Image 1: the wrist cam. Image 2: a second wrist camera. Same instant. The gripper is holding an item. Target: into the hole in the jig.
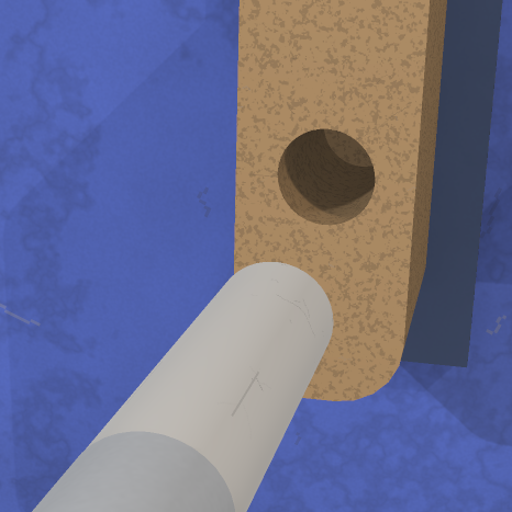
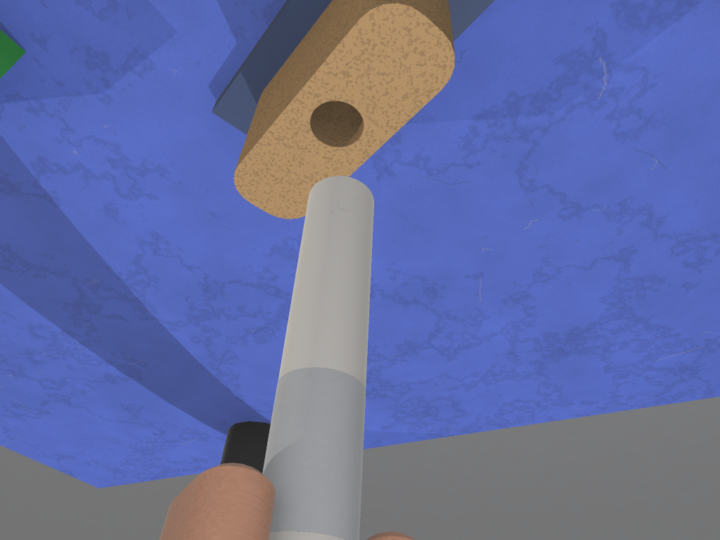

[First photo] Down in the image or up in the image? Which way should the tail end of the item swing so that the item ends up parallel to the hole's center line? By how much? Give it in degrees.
0.0 deg
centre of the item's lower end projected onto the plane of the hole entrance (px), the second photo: [353, 103]
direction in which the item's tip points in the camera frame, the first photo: [0.10, -0.32, 0.94]
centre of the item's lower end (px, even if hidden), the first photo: [276, 315]
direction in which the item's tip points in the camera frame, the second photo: [0.05, -0.75, 0.65]
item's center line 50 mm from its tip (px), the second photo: [321, 394]
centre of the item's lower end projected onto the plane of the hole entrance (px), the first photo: [328, 230]

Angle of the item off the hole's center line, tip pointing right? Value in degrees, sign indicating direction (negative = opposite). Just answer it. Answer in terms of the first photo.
0.8

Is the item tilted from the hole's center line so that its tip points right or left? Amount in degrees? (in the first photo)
right, 0.8 deg

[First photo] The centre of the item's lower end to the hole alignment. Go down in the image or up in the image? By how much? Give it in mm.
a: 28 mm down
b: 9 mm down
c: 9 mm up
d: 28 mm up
c

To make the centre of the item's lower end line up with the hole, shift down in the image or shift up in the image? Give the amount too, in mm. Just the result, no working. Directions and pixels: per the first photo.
up, 9 mm
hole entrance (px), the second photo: [336, 124]

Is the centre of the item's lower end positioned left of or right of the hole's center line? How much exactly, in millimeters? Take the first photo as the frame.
0 mm
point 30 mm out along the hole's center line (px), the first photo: [288, 227]
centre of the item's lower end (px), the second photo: [341, 198]
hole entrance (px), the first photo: [326, 177]
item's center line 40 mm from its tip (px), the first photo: [181, 461]
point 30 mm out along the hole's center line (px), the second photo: [326, 192]
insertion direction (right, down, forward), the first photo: [0.08, -0.32, 0.94]
